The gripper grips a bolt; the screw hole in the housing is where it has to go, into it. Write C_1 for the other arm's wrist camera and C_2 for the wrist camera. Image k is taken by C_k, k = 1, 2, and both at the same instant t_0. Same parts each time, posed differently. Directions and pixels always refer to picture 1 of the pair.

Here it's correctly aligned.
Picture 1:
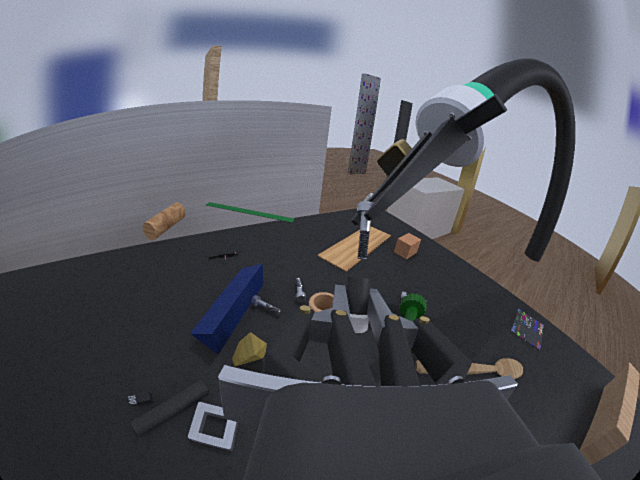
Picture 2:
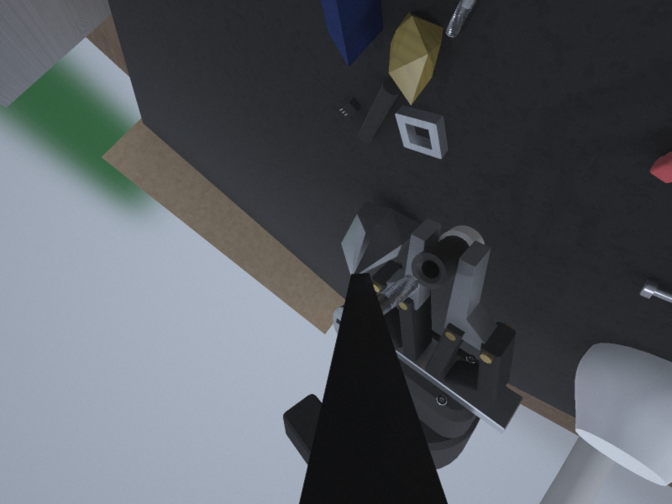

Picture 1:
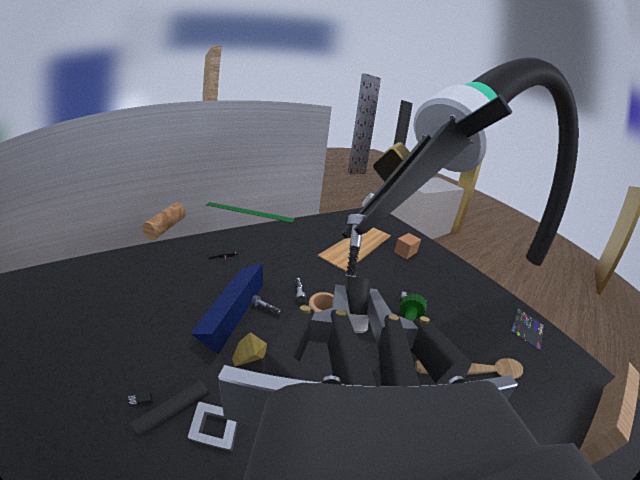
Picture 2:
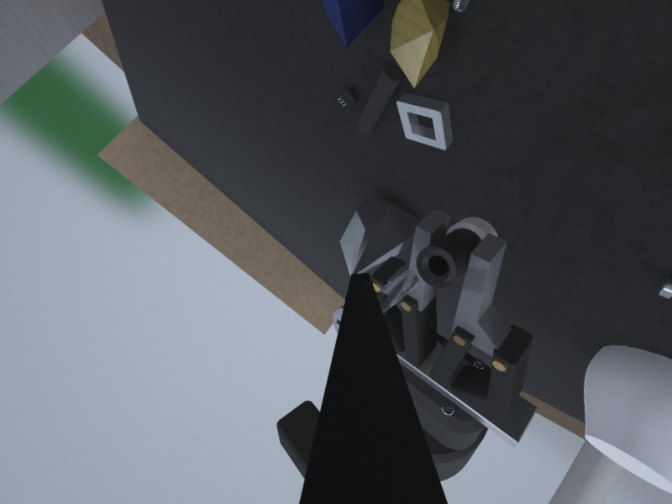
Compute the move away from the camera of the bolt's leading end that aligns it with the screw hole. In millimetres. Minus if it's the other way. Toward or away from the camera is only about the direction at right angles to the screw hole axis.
8.8
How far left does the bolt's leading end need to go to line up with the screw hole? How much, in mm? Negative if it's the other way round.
-5.0
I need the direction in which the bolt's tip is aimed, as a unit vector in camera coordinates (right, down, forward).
[-0.16, 0.98, -0.13]

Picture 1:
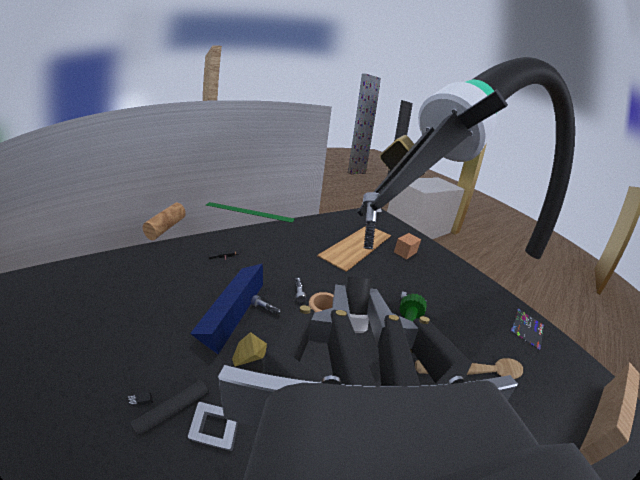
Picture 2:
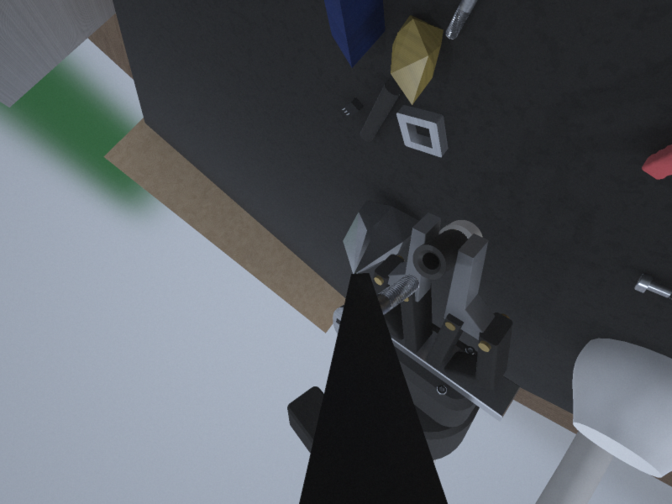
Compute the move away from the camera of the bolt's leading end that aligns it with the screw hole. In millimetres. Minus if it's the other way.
-1.4
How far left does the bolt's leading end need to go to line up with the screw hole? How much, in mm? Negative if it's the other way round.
2.9
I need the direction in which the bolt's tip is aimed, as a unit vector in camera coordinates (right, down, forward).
[-0.13, 0.97, -0.18]

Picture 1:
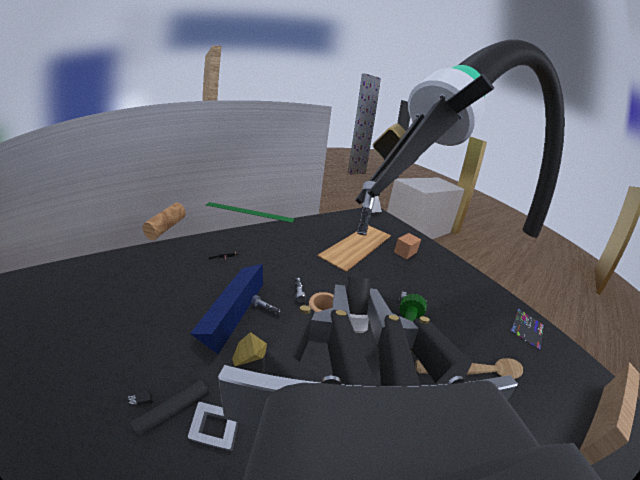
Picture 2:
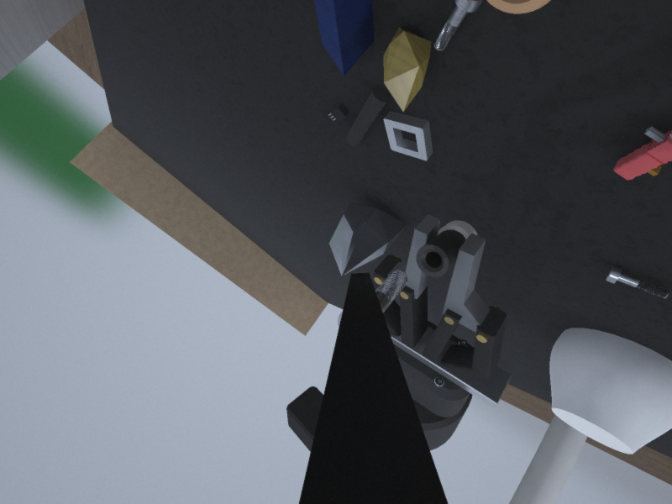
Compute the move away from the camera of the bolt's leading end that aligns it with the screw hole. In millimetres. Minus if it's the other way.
-3.3
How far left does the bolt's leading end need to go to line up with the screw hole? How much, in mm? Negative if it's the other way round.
-1.7
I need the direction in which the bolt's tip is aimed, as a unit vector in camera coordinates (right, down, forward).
[-0.26, 0.94, -0.20]

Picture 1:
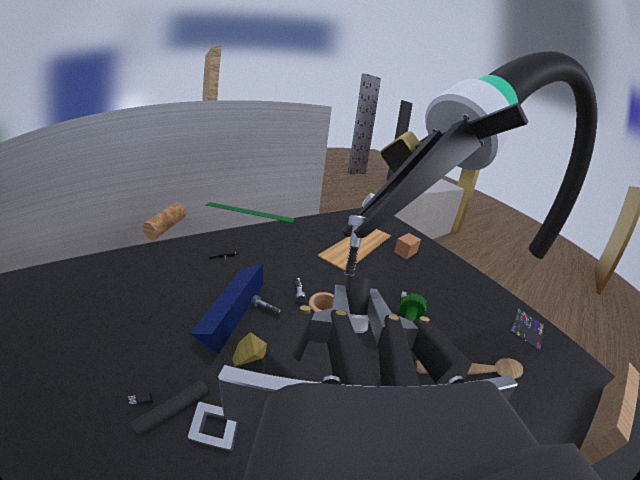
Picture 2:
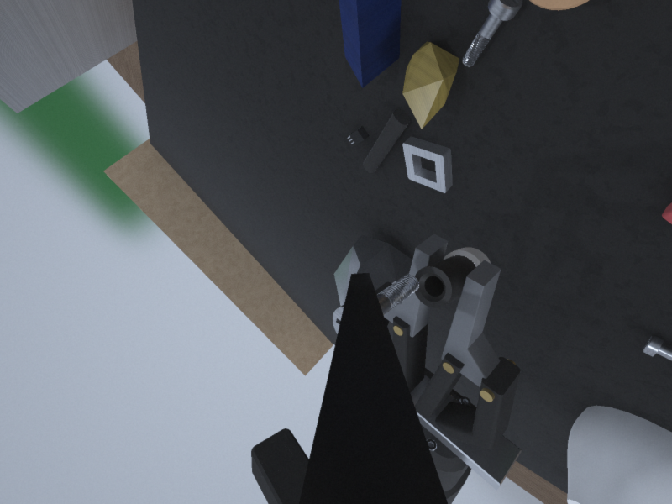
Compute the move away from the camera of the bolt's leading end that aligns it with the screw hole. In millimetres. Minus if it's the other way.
2.8
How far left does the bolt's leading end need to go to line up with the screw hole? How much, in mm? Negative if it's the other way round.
-6.0
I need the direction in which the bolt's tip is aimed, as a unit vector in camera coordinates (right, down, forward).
[-0.19, 0.98, -0.03]
